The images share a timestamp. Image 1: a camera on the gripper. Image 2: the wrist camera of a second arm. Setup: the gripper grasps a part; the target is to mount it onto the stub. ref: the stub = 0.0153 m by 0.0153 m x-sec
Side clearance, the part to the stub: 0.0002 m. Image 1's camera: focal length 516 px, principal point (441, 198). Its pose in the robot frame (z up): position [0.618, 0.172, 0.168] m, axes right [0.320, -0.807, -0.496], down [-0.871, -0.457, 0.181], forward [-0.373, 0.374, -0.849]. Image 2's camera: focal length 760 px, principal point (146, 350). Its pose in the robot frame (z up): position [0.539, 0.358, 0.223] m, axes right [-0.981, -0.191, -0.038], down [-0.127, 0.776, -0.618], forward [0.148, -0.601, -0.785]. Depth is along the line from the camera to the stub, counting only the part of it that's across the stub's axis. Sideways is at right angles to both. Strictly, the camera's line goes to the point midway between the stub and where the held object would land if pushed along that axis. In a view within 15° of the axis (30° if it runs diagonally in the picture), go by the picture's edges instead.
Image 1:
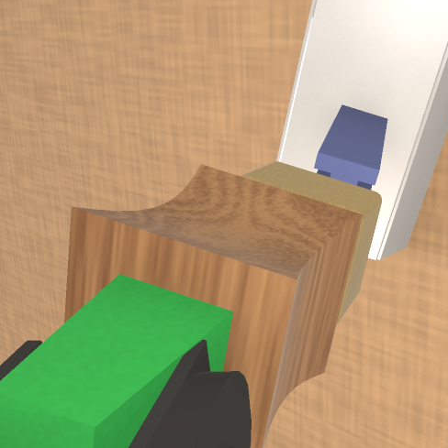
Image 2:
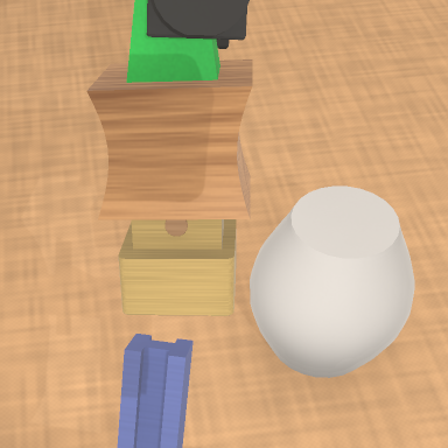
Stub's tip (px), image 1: (341, 189)
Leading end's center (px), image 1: (315, 230)
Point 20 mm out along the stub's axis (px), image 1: (329, 226)
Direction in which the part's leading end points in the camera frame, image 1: [0.14, -0.26, 0.96]
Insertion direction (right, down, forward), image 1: [-0.05, -0.41, 0.91]
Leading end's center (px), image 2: (181, 291)
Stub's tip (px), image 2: (159, 344)
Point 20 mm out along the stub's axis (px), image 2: (166, 267)
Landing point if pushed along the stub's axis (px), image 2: (176, 350)
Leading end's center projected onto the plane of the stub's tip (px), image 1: (326, 202)
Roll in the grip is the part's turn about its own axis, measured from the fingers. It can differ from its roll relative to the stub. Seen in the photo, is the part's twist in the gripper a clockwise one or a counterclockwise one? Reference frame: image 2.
It's a clockwise twist.
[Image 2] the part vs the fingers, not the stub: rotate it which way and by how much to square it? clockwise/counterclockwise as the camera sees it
counterclockwise, 13°
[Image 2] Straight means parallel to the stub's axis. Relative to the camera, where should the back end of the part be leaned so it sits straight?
Away from the camera
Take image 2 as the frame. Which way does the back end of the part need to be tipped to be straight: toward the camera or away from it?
The back end needs to be tipped away from the camera.
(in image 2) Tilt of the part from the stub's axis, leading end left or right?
Right
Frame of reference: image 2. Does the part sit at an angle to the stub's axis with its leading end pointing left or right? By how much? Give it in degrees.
7° right
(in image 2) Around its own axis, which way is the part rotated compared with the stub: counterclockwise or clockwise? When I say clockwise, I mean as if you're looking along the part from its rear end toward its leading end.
Counterclockwise
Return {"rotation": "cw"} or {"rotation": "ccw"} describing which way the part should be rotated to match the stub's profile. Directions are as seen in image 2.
{"rotation": "cw"}
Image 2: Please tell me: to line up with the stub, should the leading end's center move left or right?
Left
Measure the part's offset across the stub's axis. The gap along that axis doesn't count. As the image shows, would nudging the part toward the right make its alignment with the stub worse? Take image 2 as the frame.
Yes
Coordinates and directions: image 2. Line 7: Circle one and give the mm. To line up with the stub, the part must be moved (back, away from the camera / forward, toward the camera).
Back, away from the camera, 3 mm
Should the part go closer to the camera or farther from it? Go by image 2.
Farther
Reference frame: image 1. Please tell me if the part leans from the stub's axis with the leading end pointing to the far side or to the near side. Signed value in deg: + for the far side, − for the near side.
4
